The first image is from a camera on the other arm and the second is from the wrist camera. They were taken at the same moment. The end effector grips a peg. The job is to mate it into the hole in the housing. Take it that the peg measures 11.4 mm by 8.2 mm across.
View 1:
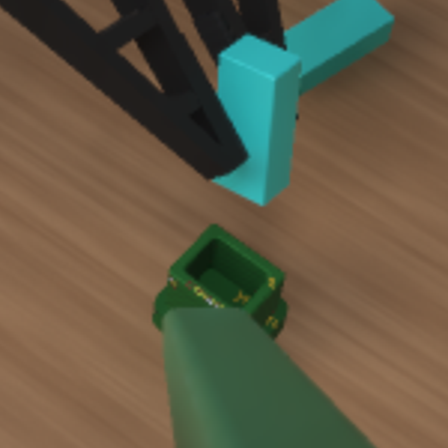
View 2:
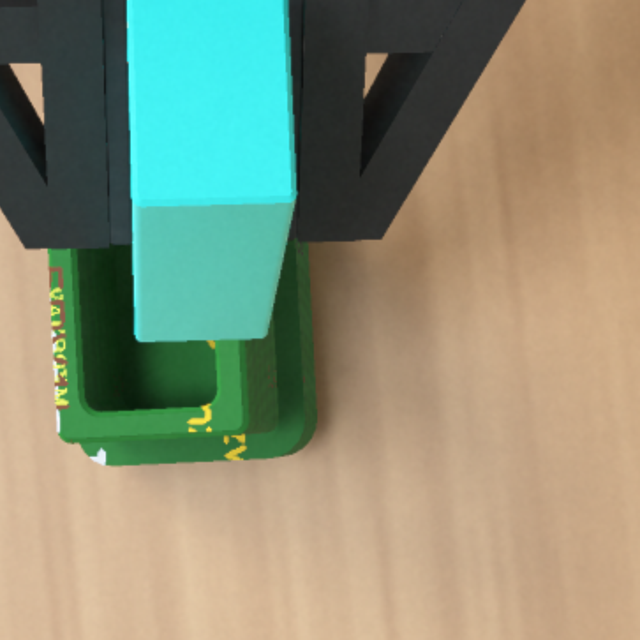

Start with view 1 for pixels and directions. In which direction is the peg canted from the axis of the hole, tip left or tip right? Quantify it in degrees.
Right, 5°
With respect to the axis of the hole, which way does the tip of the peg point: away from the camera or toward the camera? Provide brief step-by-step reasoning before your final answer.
Tip at (250, 183)
20 mm back along its center line: (258, 90)
If it were straight, that would be at (262, 117)
The difference has a component of 29.6 px away from the camera
At about 4.83 px/mm, that's 29.6 / 4.83 = 6.1 mm
Its back end leans asin(6.1 / 20) = 18° that way, so its tip points toward the camera
So: Toward
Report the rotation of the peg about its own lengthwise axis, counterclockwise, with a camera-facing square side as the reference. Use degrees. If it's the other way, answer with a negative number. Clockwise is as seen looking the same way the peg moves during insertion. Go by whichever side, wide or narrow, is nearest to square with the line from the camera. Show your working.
Across its tip, its midline runs from (224, 170) to (276, 196)
Square to the camera, that would run from (217, 180) to (282, 185)
So it's rolled about 32° clockwise
So: -32
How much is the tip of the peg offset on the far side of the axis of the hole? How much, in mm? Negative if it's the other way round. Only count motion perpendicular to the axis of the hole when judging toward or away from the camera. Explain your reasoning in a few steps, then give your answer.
View 1: tip at (250, 183), hole at (227, 271)
View 2: tip at (198, 253), hole at (145, 318)
Let g be the gap along the axis, d the offset away from view 1's camera, and s the offset to the right in view 1
s ≈ 1.1 mm
In view 1 it looks 16.1 mm out along the axis: 0.5 g + 0.87 d = 16.1
In view 2 it looks -2.6 mm out along the axis: 0.23 g - 0.74 d - 0.63 s = -2.6
Solving: g = 18.0 mm, d = 8.2 mm
So: 8.2
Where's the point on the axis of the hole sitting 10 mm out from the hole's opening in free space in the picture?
(232, 244)
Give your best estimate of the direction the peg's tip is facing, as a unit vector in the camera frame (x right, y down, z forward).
[0.00, 0.79, 0.61]
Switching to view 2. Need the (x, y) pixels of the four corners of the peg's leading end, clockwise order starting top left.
(130, 168), (260, 165), (267, 339), (135, 343)
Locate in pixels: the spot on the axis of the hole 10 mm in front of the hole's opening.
(111, 313)
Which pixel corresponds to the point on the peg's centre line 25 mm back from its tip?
(209, 110)
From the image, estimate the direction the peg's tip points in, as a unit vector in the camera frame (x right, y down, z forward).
[0.01, 0.22, 0.98]
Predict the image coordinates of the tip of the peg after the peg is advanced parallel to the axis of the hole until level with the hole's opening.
(249, 270)
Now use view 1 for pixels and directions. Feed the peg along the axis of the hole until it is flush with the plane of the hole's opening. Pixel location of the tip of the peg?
(240, 235)
